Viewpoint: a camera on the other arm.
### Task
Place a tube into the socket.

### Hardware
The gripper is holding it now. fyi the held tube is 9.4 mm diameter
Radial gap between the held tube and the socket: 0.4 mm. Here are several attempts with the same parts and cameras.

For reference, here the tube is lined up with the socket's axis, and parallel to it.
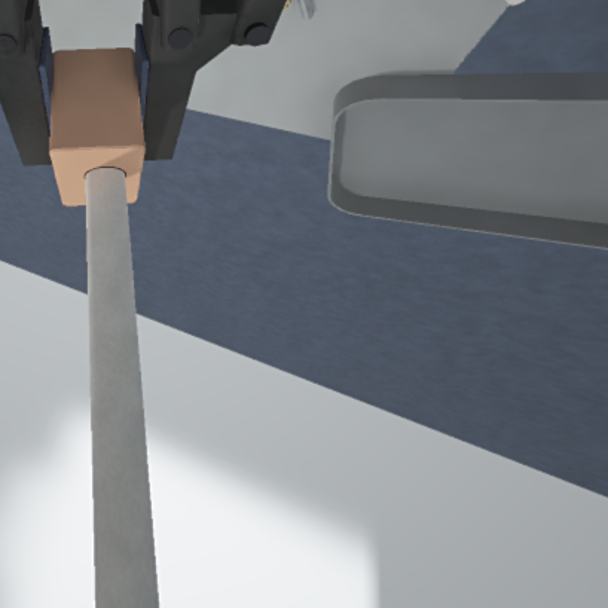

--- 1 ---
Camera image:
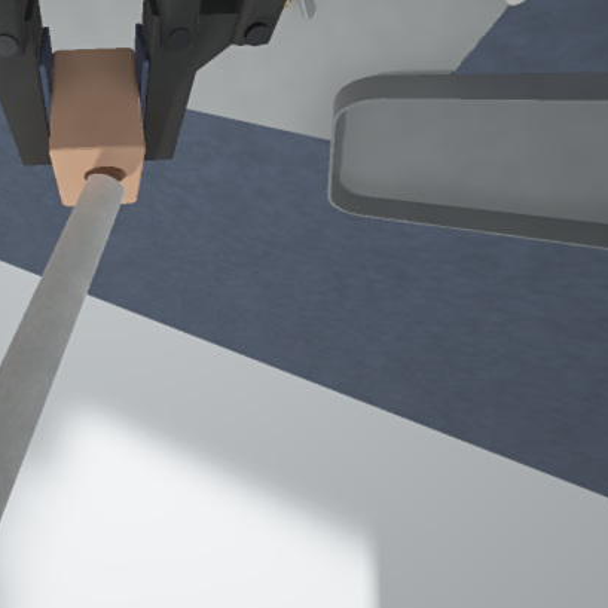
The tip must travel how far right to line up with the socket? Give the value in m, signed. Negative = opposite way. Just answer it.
0.0000

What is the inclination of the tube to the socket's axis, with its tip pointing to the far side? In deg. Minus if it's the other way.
11
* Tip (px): (105, 186)
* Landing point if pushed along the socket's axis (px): (105, 176)

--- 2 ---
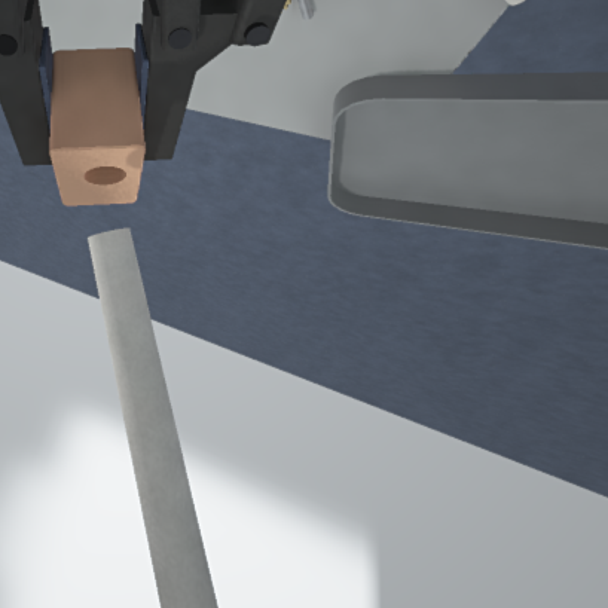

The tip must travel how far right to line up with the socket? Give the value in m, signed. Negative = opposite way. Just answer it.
-0.0002

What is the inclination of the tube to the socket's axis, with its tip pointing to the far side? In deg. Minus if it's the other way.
-12
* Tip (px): (108, 233)
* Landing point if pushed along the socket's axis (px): (105, 175)

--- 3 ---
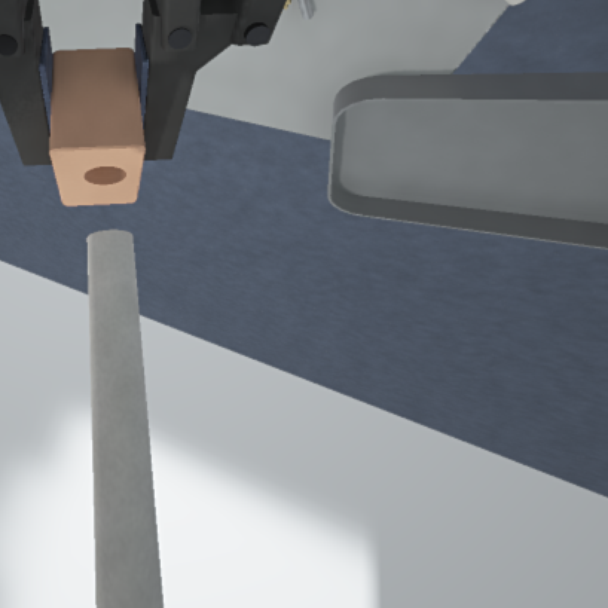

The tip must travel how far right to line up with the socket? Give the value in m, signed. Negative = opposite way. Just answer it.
-0.0004

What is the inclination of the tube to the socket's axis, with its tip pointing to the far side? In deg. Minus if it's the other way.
0
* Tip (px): (110, 237)
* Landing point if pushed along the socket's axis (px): (106, 167)

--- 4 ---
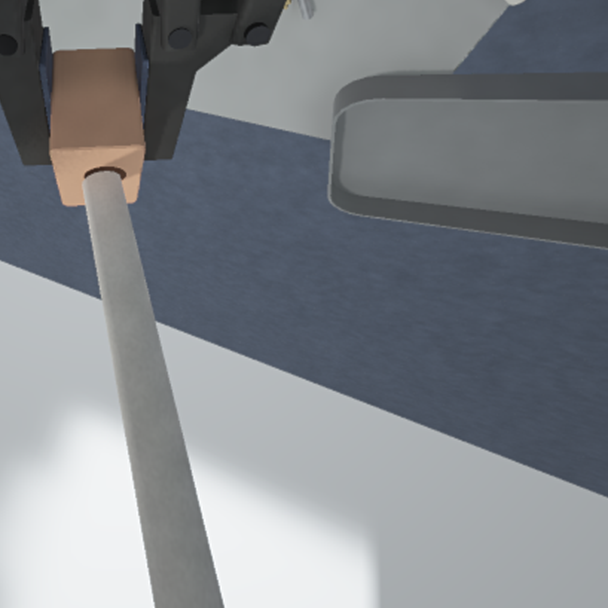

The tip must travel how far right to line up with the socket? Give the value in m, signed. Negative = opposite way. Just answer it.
0.0010

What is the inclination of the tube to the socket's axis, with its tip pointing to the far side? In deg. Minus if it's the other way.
5
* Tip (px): (101, 181)
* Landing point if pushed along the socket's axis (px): (101, 178)

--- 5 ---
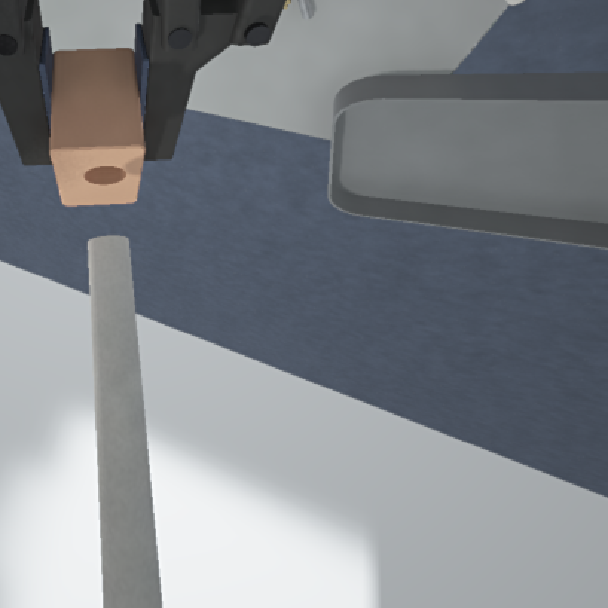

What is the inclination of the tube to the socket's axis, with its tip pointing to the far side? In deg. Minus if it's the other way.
-2
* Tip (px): (108, 241)
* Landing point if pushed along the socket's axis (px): (105, 183)
